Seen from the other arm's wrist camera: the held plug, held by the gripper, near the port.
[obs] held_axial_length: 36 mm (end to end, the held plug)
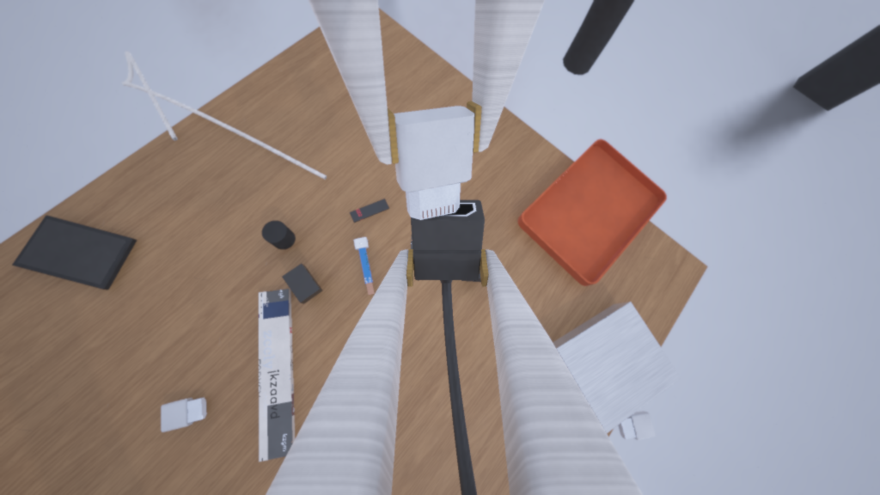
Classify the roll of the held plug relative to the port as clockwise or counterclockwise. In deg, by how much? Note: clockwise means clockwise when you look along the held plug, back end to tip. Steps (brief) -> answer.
Across its tip, its midline runs from (410, 216) to (458, 206)
Matched to the port, that would run from (409, 211) to (460, 211)
So it's rolled about 20° counterclockwise
Answer: 20° counterclockwise

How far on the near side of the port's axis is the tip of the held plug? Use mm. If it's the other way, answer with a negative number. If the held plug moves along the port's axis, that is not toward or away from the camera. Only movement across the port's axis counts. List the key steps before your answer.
Tip at (434, 211), port at (447, 209)
Gap along the axis ≈ 0.5 mm
Pushed straight in, it lands at (435, 212)
Its miss has a component of 3.2 px to the near side
Scale that way ≈ 1.29 px/mm
Offset = 3.2 / 1.29 = 2.5 mm
Answer: 2.5

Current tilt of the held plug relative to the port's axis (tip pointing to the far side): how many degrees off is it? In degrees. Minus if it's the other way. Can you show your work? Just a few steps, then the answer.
Tip at (434, 211)
30 mm back along its center line: (433, 135)
If it were straight, that would be at (434, 133)
The difference has a component of 1.2 px to the near side
At about 0.95 px/mm, that's 1.2 / 0.95 = 1.3 mm
Its back end leans asin(1.3 / 30) = 2° that way, so its tip points to the far side
Answer: 2

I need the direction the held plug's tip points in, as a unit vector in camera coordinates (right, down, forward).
[0.01, 0.77, 0.64]

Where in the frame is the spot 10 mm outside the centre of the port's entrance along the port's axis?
(447, 186)

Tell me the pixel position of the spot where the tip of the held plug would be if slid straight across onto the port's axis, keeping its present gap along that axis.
(447, 208)

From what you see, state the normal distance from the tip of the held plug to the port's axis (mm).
5.5
